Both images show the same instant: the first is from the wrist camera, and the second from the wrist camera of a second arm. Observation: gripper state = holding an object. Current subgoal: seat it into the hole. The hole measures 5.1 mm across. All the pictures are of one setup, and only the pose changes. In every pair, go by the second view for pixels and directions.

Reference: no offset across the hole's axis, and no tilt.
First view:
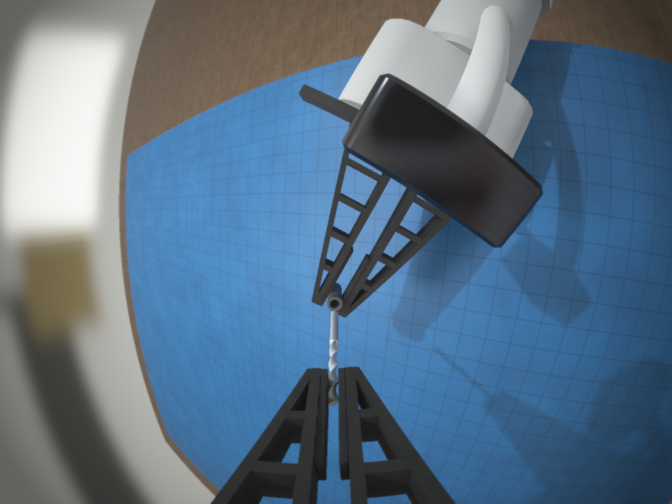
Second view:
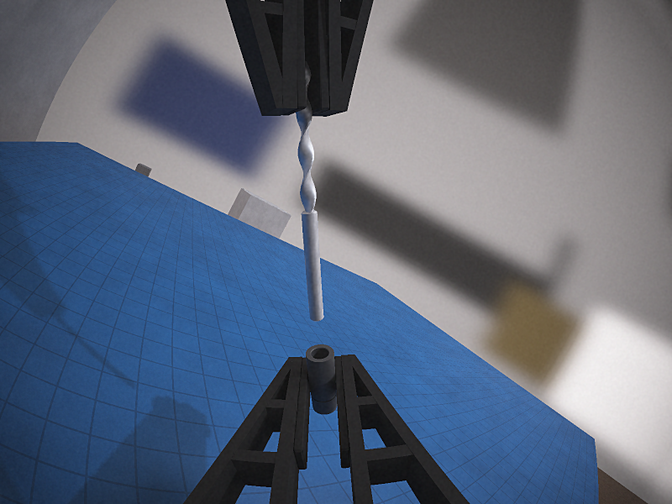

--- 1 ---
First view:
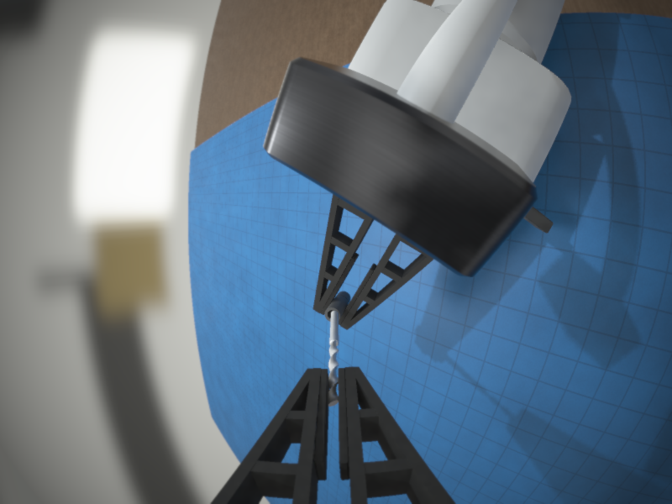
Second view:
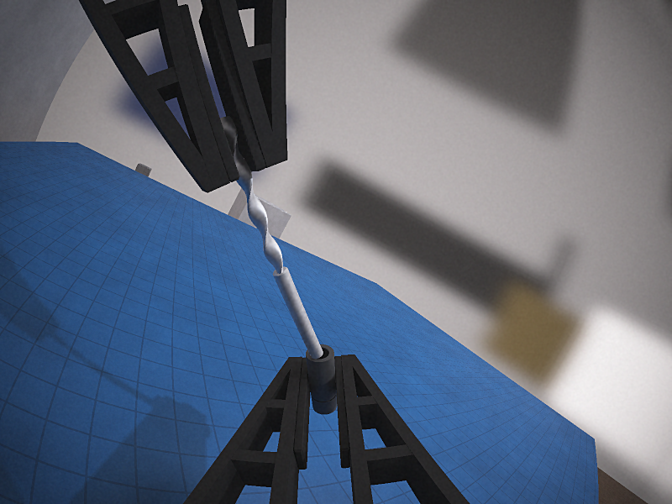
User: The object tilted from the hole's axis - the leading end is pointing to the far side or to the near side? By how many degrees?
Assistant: 6.5 deg to the far side

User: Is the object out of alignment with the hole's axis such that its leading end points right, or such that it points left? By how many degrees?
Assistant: 13.7 deg right
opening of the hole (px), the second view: (319, 352)

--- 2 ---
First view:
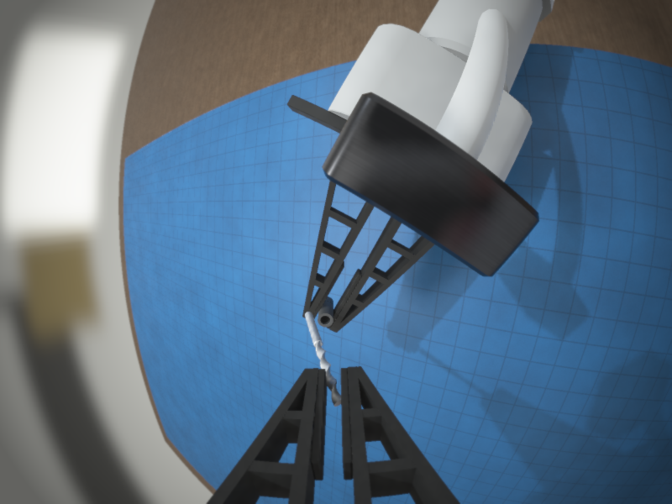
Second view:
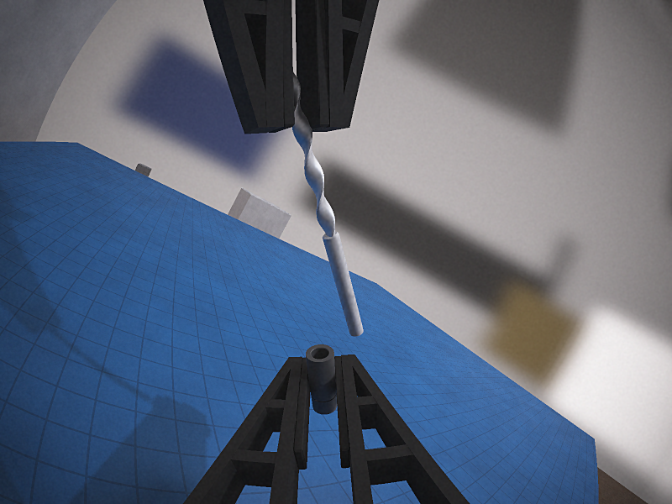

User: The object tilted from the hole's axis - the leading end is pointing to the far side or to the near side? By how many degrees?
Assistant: 6.4 deg to the far side

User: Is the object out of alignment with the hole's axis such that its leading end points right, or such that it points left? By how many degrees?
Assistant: 11.5 deg right
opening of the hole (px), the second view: (319, 352)

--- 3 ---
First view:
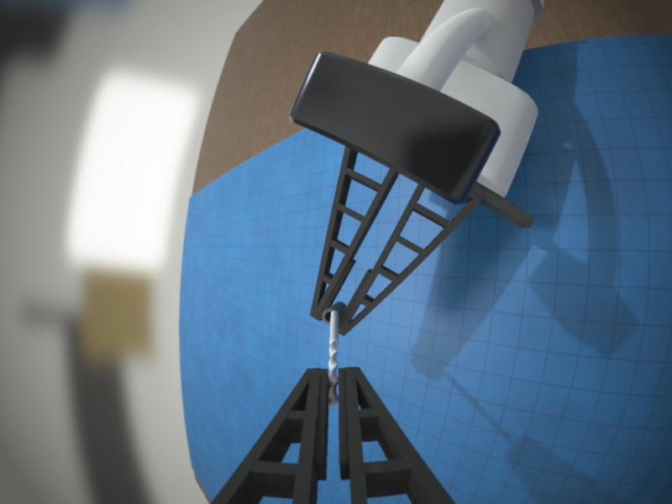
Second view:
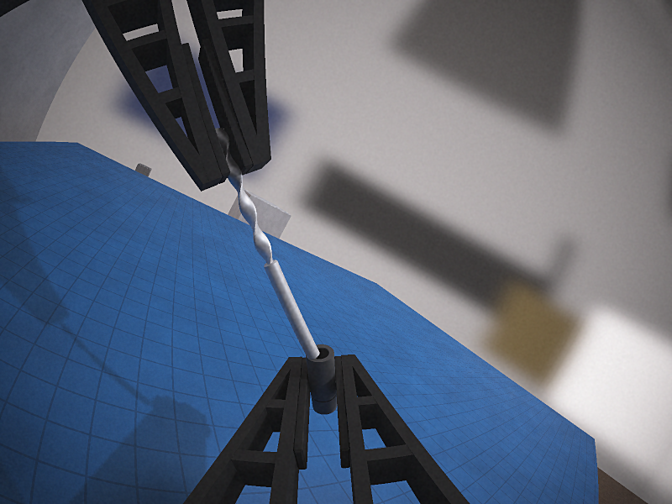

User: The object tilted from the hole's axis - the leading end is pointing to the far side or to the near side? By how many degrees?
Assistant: 6.9 deg to the near side

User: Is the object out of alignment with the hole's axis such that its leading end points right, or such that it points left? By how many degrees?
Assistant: 17.5 deg right
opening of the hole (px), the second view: (319, 352)

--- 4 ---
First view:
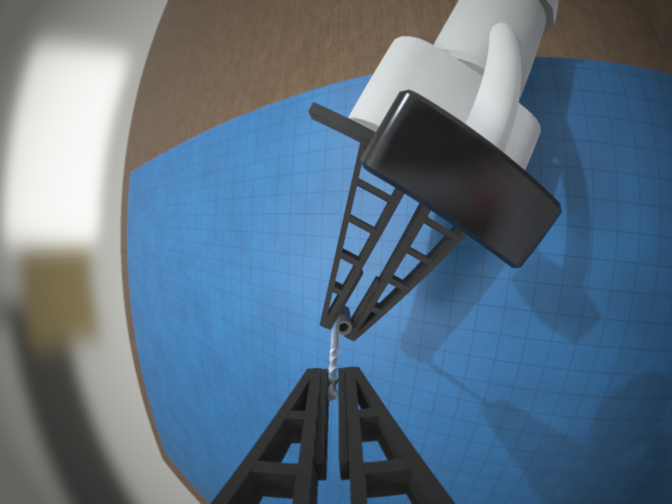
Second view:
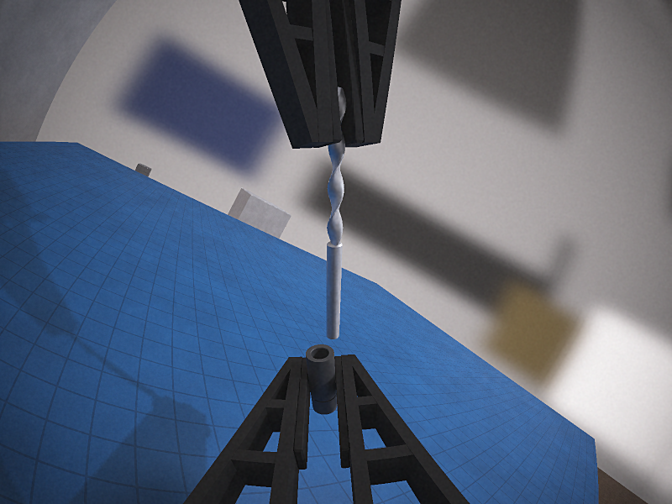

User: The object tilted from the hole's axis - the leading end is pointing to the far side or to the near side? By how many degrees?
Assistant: 5.6 deg to the far side

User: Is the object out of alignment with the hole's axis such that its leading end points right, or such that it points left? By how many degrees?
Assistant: 3.0 deg left
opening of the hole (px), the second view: (319, 352)
